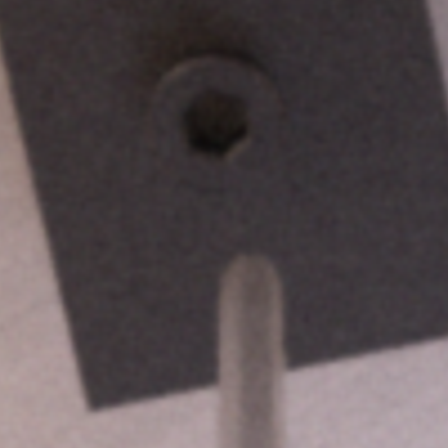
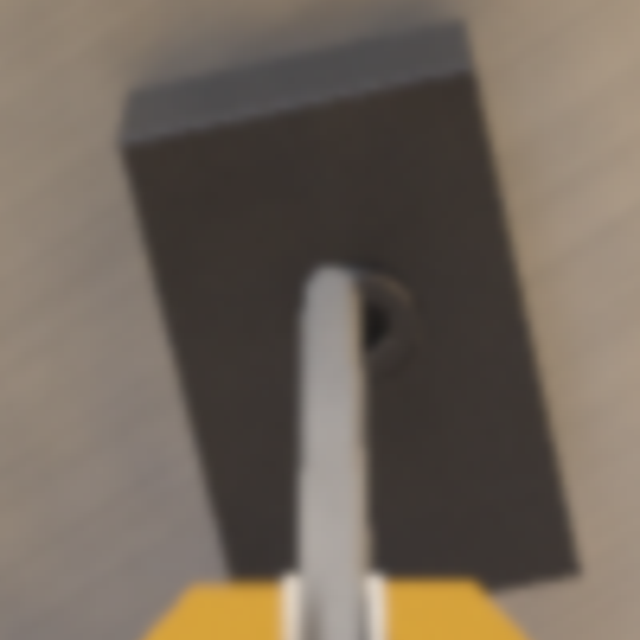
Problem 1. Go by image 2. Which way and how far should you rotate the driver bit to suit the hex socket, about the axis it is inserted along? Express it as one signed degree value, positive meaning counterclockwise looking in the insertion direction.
-9°
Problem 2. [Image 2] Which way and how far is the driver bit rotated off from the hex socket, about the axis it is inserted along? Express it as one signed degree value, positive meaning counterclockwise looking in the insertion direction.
+9°
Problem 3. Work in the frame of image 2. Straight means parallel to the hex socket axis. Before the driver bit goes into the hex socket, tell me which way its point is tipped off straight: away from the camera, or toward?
Away
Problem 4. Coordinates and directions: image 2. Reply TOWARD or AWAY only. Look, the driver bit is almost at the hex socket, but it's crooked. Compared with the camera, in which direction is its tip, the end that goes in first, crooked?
AWAY
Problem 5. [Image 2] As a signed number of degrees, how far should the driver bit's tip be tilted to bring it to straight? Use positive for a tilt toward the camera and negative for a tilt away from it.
+2°
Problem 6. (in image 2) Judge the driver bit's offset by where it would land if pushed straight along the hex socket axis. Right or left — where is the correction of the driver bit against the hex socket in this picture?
Right
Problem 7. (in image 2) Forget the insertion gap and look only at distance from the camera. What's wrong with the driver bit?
Too close to the camera.
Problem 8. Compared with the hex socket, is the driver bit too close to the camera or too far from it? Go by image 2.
Too close
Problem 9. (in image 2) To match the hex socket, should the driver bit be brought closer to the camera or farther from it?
Farther
